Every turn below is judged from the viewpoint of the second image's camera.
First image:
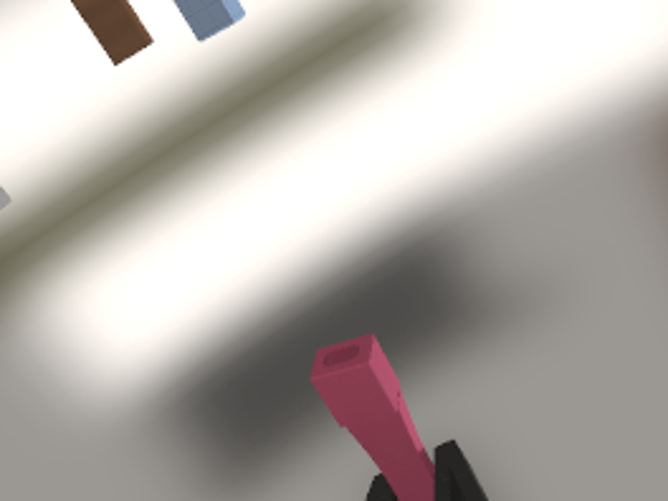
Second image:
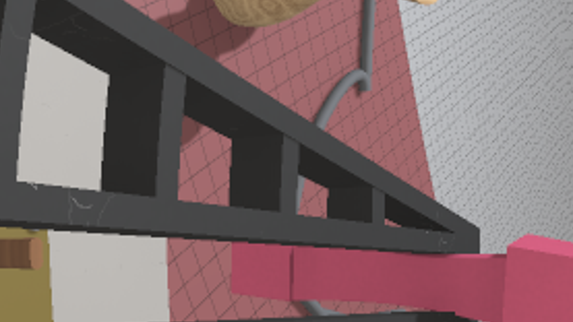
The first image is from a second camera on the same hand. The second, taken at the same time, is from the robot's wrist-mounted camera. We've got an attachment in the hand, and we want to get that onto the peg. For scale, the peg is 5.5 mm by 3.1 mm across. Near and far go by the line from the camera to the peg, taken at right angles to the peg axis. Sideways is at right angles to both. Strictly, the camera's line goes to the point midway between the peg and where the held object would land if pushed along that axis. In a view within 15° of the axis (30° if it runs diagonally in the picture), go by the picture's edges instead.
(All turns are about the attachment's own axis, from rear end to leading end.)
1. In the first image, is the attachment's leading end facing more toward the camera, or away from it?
Toward

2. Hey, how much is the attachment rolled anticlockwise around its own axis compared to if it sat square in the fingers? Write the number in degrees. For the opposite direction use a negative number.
+10
